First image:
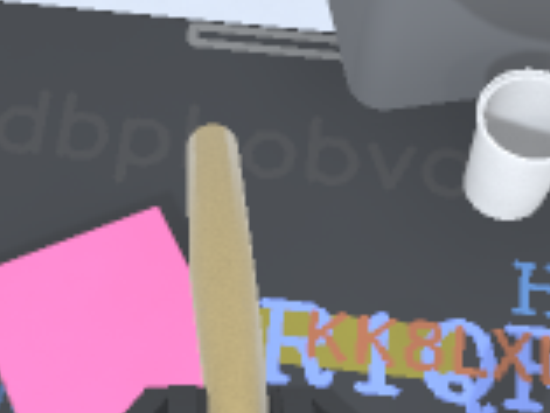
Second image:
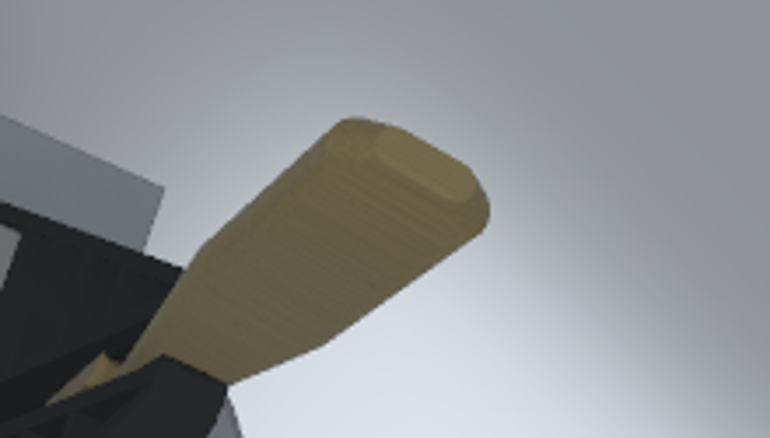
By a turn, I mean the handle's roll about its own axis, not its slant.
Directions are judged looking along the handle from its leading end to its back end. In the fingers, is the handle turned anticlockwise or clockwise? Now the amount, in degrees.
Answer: clockwise, 8°
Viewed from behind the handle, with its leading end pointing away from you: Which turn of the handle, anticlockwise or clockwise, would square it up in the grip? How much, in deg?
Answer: clockwise, 8°
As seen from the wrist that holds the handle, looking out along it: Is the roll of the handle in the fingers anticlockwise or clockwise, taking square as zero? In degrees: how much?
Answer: anticlockwise, 8°
